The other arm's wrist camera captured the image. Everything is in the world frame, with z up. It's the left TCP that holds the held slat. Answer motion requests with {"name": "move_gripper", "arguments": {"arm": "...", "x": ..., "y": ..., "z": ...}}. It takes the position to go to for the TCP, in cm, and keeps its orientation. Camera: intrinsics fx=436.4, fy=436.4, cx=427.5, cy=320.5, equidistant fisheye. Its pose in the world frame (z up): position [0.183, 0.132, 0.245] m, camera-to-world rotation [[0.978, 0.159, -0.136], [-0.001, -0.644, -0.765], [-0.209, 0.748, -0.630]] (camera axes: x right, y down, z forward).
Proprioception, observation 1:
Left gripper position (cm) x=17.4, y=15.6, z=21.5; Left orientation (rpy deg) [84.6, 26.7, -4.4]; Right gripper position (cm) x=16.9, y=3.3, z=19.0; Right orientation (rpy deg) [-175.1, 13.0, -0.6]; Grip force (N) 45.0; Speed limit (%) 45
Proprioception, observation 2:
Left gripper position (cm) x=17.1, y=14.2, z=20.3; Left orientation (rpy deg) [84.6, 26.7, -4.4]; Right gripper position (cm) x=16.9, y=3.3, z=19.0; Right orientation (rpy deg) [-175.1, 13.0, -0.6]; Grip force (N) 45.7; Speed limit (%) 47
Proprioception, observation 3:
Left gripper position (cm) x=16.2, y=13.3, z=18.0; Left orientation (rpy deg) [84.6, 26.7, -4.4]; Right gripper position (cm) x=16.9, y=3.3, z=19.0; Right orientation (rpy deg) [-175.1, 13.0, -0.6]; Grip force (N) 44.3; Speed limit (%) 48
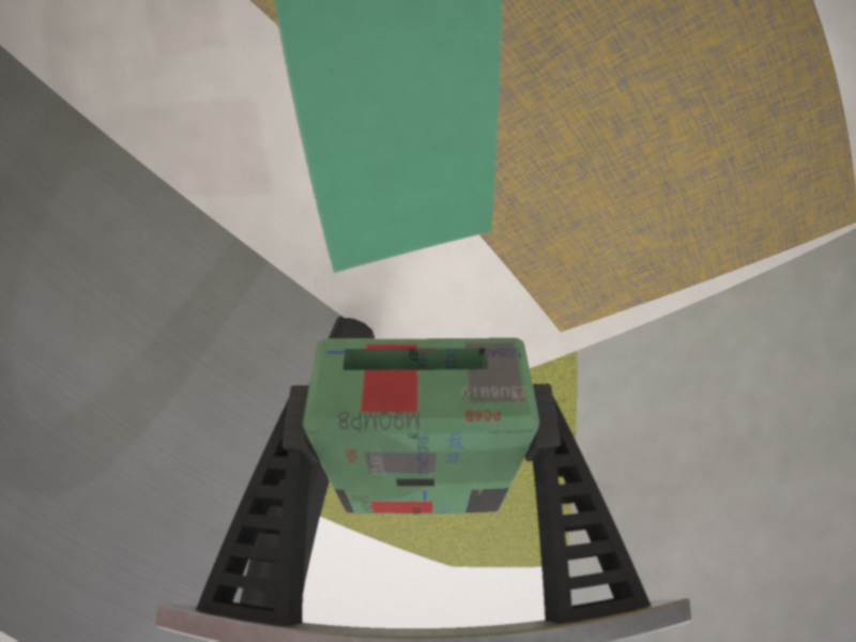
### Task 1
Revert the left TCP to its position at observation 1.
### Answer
{"name": "move_gripper", "arguments": {"arm": "left", "x": 17.4, "y": 15.6, "z": 21.5}}

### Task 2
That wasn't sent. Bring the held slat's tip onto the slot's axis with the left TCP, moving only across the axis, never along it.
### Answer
{"name": "move_gripper", "arguments": {"arm": "left", "x": 16.4, "y": 13.3, "z": 18.5}}
